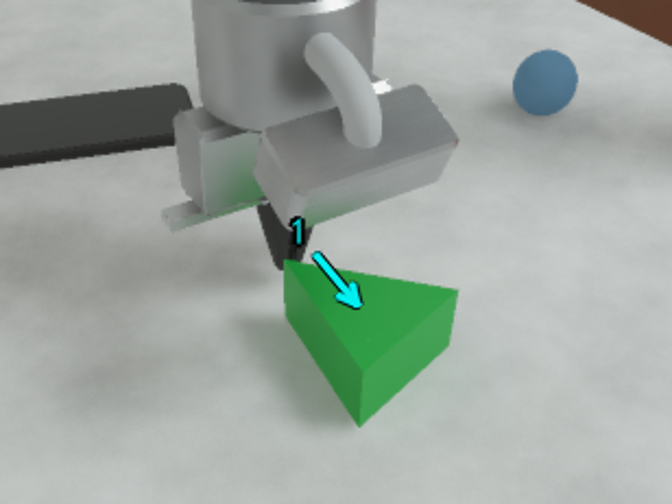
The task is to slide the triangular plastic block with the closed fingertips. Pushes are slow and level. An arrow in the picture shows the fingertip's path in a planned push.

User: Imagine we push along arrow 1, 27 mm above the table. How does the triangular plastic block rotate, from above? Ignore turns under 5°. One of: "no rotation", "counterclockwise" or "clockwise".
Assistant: counterclockwise
